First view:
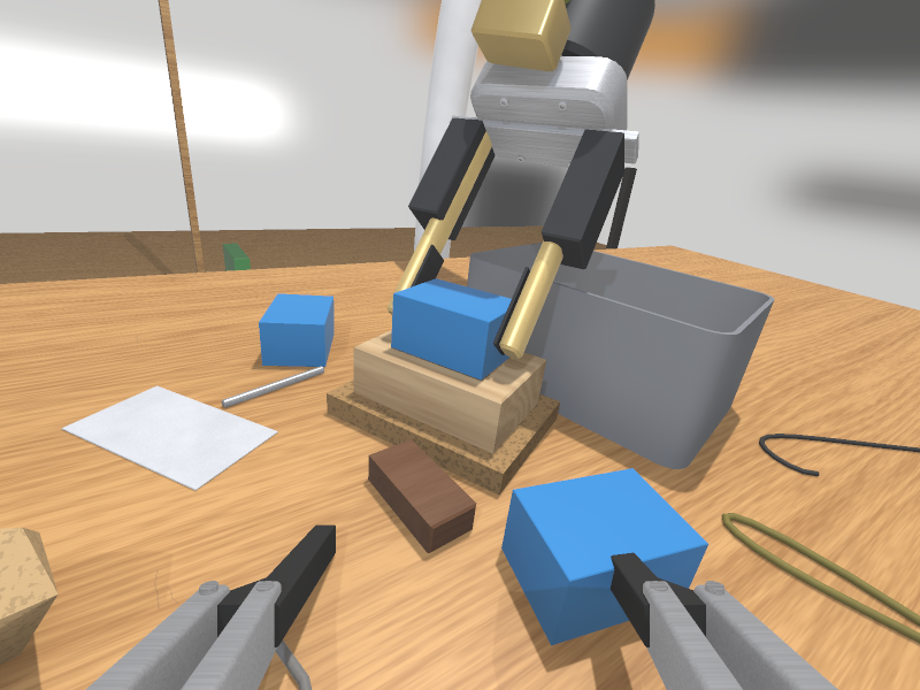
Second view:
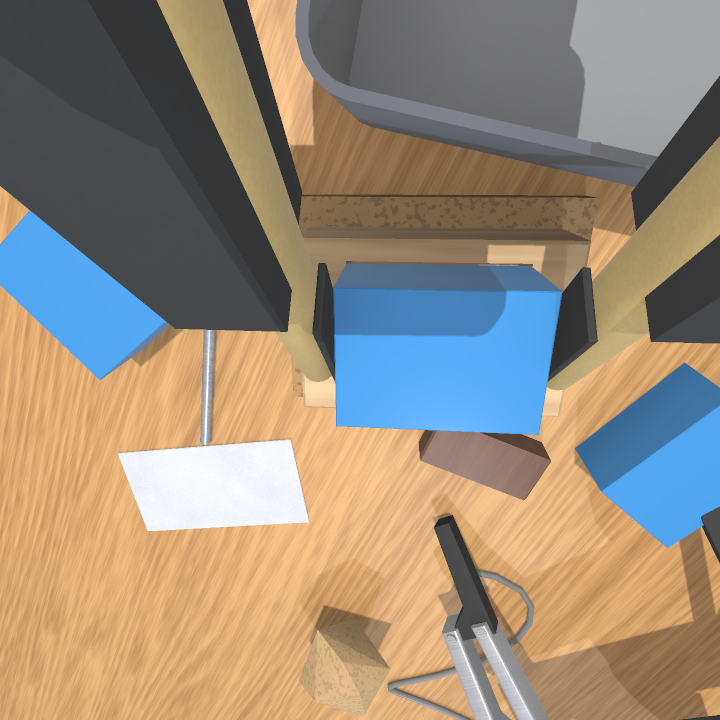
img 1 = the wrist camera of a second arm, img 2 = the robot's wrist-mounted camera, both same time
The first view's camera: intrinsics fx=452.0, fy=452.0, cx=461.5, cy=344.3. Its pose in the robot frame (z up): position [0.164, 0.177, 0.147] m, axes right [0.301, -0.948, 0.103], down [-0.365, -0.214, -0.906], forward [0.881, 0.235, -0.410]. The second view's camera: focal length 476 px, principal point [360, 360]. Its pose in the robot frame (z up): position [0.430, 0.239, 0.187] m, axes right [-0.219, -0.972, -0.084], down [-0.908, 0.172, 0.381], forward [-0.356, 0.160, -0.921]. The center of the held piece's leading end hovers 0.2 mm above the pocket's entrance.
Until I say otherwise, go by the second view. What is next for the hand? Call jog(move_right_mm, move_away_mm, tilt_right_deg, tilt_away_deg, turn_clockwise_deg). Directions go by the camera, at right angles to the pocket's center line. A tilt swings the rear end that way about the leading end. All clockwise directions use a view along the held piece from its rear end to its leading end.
jog(0.2, -0.2, 0, 0, 0)
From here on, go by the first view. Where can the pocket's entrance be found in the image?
[454, 351]
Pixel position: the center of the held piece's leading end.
[453, 350]
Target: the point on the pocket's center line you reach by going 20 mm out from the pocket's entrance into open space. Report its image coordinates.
[457, 317]
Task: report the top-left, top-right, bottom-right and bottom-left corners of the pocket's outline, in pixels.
[390, 347], [432, 327], [515, 354], [482, 381]
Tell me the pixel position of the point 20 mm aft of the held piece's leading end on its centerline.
[457, 316]
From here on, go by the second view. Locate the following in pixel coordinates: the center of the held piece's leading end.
[433, 326]
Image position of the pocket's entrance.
[434, 326]
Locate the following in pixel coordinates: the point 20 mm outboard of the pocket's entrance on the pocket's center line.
[438, 348]
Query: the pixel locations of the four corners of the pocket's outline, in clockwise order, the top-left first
[345, 261], [533, 263], [516, 386], [347, 380]
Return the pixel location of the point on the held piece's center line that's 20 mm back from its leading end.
[437, 349]
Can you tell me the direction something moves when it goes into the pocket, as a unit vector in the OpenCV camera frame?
[0.08, -0.38, 0.92]
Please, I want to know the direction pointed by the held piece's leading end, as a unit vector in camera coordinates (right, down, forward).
[0.09, -0.38, 0.92]
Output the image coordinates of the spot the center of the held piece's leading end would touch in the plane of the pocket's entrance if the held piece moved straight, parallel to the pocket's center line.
[433, 326]
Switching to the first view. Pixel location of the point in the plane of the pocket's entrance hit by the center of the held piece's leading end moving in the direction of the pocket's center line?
[453, 351]
